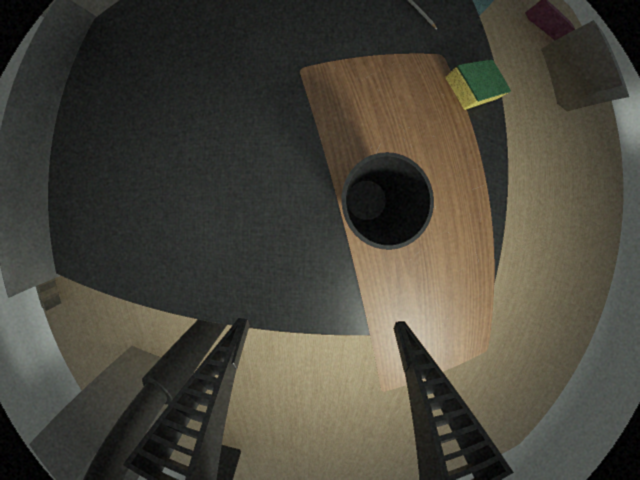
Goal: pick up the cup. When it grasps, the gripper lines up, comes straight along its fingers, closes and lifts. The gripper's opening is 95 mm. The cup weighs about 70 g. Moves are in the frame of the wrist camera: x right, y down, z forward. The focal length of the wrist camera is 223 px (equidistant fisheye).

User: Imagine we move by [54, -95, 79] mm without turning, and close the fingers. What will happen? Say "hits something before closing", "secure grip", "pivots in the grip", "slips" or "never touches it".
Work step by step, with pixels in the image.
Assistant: Open fingertips: [327, 197] and [419, 201]
Their height above the table: 52 mm
Way in: clear.
The fingers overlap it by 54 mm from their tips.
Width at the pads: 70 mm
Once gripped, the pads press on it about 10° from head-on.
Weight: about 70 g
Center of mass: [375, 200]
The pads can hold that.
Answer: secure grip
